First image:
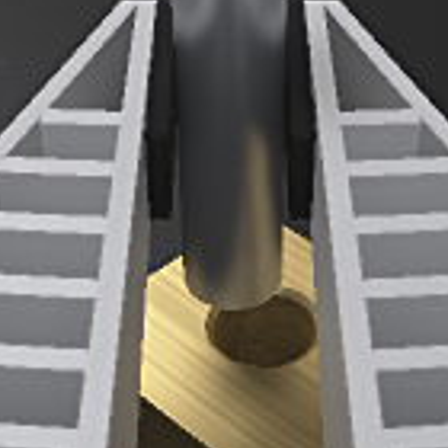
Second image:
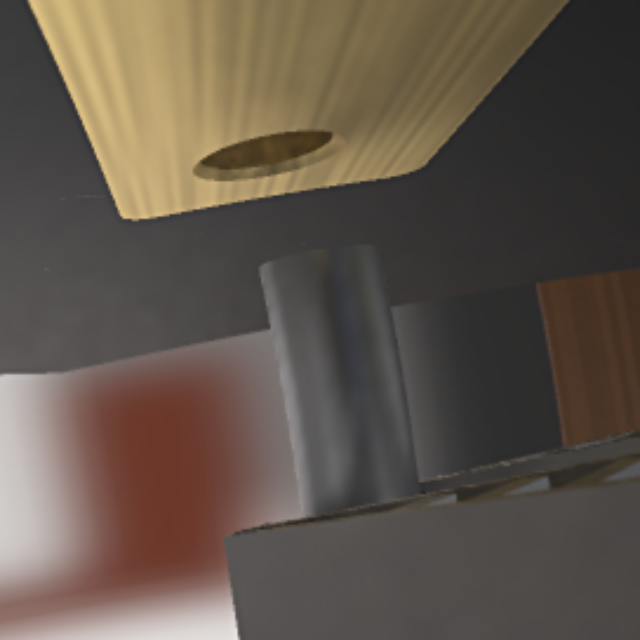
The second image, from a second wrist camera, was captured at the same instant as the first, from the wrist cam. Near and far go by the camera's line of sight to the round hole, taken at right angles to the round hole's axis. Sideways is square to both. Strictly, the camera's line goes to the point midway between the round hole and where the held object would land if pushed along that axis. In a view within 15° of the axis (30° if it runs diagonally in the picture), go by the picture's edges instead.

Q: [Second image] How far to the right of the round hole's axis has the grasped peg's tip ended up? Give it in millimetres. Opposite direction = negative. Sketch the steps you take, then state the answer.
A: Tip at (318, 257), round hole at (269, 157)
Gap along the axis ≈ 8.2 mm
Pushed straight in, it lands at (294, 160)
Its miss has a component of 23.0 px right
Scale that way ≈ 12.21 px/mm
Offset = 23.0 / 12.21 = 1.9 mm
So: 1.9
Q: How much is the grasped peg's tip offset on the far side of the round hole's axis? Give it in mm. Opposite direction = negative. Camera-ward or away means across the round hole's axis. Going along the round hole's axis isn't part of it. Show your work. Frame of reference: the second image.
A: The second image: tip at (318, 257), round hole at (269, 157)
The first image: tip at (233, 275), round hole at (264, 325)
Let g be the gap along the axis, d the offset away from the second image's camera, and s the offset to the right in the second image
s ≈ 1.9 mm
In the second image it looks 8.7 mm out along the axis: 0.97 g + 0.25 d = 8.7
In the first image it looks -3.3 mm across the axis (right is positive): -0.84 d - 0.55 s = -3.3
Solving: g = 8.3 mm, d = 2.7 mm
So: 2.7
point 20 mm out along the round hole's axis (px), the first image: (267, 196)
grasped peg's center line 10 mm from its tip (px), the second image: (342, 380)
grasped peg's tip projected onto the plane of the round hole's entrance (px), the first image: (233, 325)
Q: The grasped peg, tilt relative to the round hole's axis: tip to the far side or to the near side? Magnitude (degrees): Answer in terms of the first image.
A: 1° to the near side
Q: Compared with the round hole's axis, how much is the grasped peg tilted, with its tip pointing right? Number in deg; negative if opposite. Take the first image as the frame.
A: 1
